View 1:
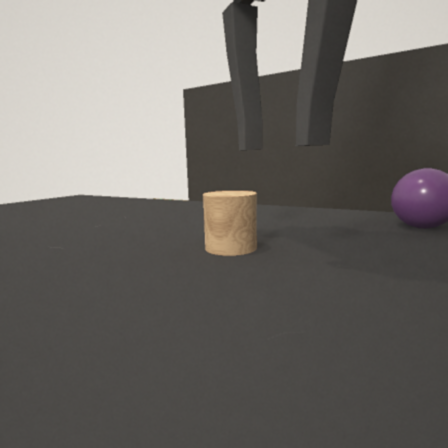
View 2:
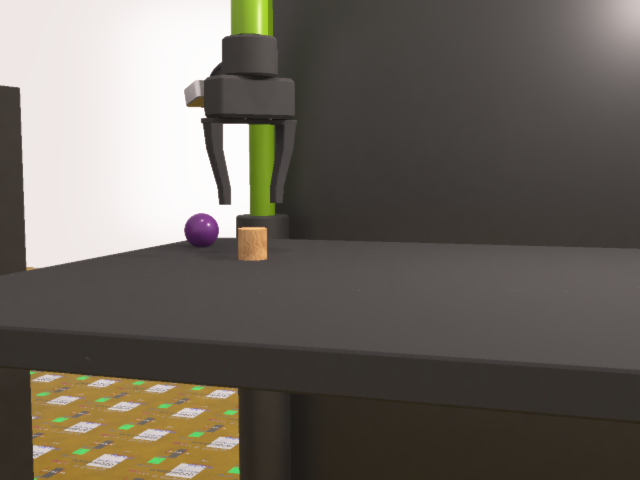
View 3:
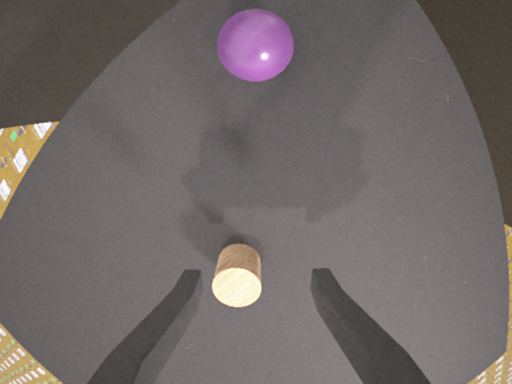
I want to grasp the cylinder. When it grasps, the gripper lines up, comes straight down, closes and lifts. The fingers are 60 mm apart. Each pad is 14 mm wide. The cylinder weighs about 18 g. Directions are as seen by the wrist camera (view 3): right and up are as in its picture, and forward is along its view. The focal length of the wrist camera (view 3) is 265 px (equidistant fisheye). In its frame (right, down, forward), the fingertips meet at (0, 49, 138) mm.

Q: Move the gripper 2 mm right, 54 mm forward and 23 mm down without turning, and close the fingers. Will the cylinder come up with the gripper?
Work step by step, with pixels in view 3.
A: Open fingertips: (220, 286) and (299, 285)
Their height above the table: 17 mm
Way in: a finger hits the cylinder at (214, 293).
Answer: No.

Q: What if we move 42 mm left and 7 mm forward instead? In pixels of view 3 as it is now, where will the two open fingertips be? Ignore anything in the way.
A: (138, 271) and (235, 276)

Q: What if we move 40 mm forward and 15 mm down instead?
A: (214, 282) and (299, 281)

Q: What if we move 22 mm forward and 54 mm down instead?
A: (213, 341) and (300, 340)

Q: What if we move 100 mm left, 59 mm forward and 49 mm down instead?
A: (110, 302) and (172, 309)

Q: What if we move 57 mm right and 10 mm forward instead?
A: (301, 274) and (392, 267)

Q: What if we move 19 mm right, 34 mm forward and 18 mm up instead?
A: (240, 238) and (329, 236)
